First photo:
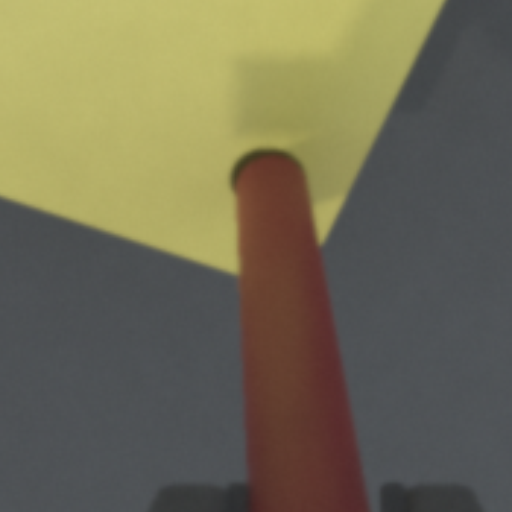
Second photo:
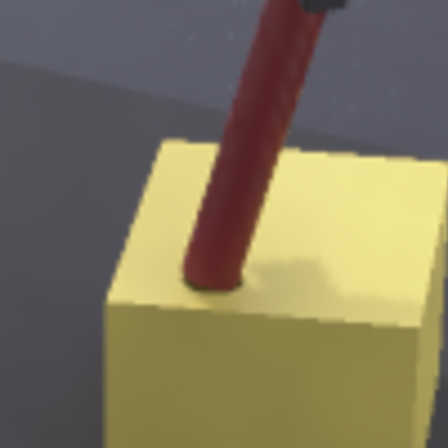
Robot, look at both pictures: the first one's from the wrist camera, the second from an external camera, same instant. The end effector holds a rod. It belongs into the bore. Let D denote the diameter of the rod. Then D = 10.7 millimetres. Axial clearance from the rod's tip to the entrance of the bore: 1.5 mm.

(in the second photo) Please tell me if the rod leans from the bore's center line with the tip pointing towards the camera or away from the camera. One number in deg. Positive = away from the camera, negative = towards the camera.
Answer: 2
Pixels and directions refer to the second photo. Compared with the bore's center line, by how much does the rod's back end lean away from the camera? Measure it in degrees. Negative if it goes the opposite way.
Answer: -2
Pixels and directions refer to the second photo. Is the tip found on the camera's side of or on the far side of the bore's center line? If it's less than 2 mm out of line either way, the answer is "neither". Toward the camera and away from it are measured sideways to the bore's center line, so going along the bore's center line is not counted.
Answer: neither
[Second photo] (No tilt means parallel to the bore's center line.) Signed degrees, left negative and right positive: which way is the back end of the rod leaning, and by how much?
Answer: +14°
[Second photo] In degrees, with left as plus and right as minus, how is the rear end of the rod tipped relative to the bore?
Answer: -14°
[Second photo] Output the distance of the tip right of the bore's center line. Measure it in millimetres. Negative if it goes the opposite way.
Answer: -0.6
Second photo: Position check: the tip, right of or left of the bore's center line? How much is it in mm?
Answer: 0.6 mm left
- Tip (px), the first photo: (272, 191)
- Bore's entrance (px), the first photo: (268, 180)
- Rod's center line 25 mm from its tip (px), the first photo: (283, 289)
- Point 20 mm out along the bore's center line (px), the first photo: (261, 286)
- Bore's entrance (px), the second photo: (213, 279)
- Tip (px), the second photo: (209, 273)
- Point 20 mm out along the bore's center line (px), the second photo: (215, 178)
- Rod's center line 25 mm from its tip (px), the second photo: (248, 153)
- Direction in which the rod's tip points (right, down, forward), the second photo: [-0.26, 0.80, 0.55]
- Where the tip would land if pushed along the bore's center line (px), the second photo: (209, 281)
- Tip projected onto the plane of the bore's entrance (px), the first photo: (272, 184)
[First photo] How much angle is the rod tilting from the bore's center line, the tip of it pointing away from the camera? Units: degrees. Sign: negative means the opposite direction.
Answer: 14
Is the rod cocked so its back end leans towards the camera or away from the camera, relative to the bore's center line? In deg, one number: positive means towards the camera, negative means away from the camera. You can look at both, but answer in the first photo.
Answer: 14
